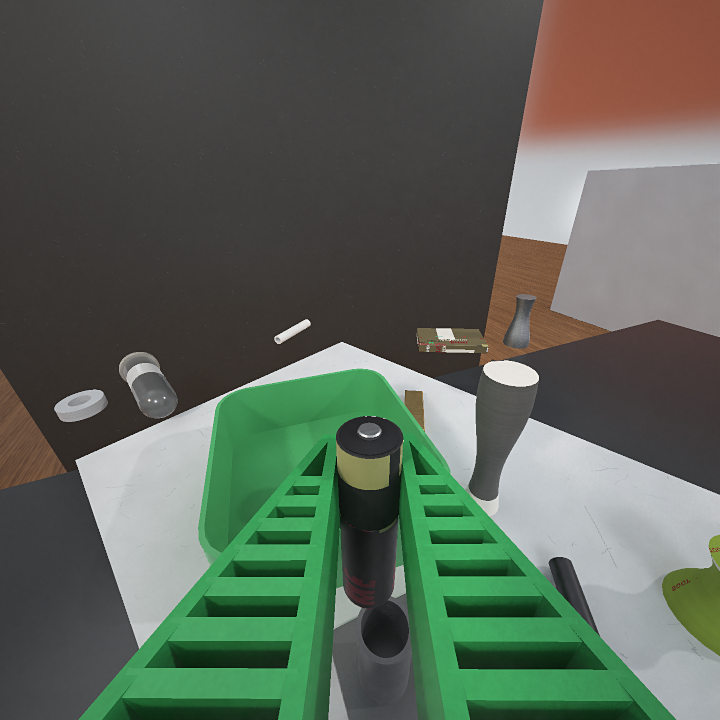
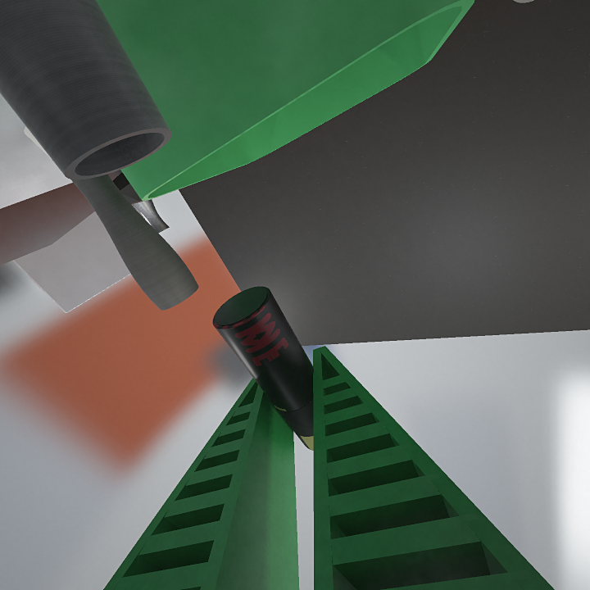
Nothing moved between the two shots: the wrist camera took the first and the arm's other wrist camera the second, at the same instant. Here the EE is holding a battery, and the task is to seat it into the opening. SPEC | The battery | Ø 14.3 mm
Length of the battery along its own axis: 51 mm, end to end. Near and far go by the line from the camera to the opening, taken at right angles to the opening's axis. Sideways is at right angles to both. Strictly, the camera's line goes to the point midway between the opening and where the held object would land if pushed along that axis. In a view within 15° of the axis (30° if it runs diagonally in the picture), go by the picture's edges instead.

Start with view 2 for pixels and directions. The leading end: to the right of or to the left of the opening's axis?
right

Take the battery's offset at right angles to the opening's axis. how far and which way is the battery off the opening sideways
3.2 mm right

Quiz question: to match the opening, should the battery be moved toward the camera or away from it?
Away from it

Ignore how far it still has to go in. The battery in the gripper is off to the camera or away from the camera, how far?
To the camera, 4.9 mm.

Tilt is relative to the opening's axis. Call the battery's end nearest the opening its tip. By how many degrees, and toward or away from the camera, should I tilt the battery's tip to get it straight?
4 degrees, away from the camera.

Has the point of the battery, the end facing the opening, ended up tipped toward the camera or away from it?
Toward the camera

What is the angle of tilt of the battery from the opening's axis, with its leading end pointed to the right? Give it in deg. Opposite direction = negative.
-1
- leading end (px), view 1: (368, 580)
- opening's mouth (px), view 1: (384, 627)
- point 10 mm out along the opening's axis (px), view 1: (385, 612)
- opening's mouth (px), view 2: (122, 155)
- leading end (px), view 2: (240, 304)
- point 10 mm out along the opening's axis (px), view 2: (158, 208)
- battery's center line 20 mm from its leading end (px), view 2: (279, 364)
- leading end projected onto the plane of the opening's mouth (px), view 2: (136, 140)
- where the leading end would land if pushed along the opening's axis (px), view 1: (369, 637)

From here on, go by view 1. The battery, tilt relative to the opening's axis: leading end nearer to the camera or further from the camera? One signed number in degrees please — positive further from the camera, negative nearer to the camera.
-4

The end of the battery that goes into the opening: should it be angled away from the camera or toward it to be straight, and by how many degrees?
Away from the camera, 4°
